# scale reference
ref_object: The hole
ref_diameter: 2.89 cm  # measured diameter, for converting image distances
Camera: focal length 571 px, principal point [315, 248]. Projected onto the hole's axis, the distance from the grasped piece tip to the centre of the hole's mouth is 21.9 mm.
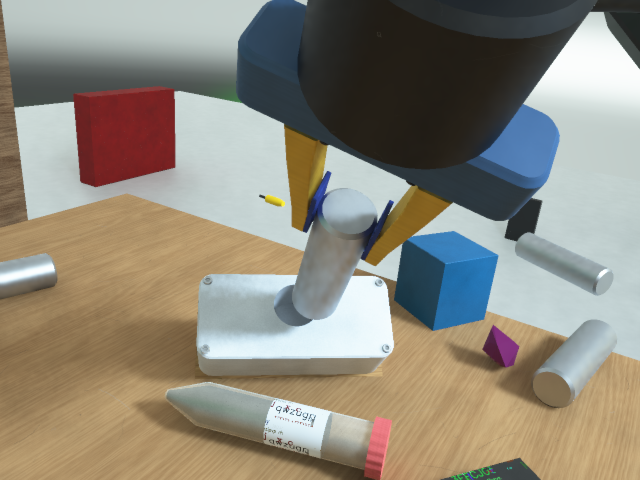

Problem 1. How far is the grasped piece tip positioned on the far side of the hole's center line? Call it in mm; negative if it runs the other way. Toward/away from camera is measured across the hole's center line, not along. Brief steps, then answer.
Tip at [314, 299], hole at [296, 305]
Gap along the axis ≈ 21.9 mm
Pushed straight in, it lands at [309, 311]
Its miss has a component of 1.8 px to the near side
Scale that way ≈ 1.44 px/mm
Offset = 1.8 / 1.44 = 1.2 mm
Answer: -1.2
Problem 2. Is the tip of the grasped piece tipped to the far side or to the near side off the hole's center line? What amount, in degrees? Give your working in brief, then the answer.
Tip at [314, 299]
50 mm back along its center line: [329, 261]
If it were straight, that would be at [328, 264]
The difference has a component of 3.3 px to the far side
At about 1.66 px/mm, that's 3.3 / 1.66 = 2.0 mm
Its tail end leans asin(2.0 / 50) = 2° that way, so its tip points to the near side
Answer: near side, 2°
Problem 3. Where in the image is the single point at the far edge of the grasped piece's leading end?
[320, 282]
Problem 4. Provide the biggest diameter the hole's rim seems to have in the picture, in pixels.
45 px
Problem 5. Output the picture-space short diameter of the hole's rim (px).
41 px
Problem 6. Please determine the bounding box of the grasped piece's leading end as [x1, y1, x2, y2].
[294, 281, 334, 318]
